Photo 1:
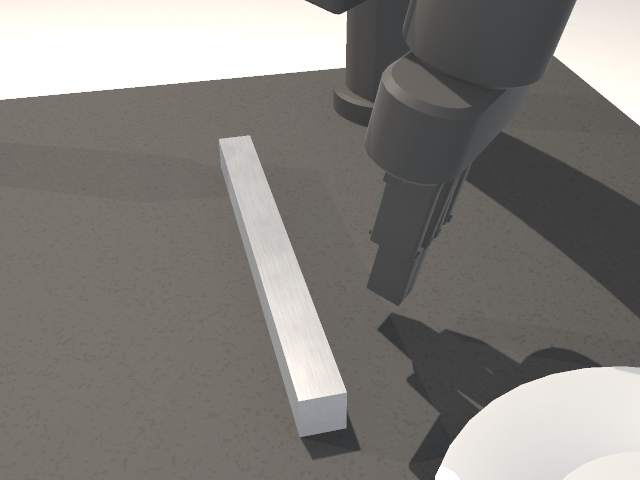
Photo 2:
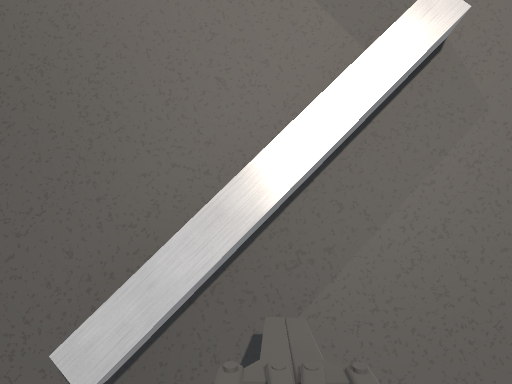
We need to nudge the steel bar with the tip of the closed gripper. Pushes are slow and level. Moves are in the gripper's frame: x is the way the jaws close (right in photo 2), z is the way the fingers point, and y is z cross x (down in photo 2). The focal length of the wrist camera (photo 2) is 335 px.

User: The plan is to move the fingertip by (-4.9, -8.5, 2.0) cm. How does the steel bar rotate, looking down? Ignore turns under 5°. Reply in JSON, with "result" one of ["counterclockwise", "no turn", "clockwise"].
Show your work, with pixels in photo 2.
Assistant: The push goes from (284, 340) to (187, 159).
In photo 2, it goes mostly up.
The center of mass is at (281, 169). Projected to the push's height, it's at (282, 165).
The push's line passes left of the center of mass.
Pushing up, left of the center of mass, turns it clockwise.
Answer: {"result": "clockwise"}
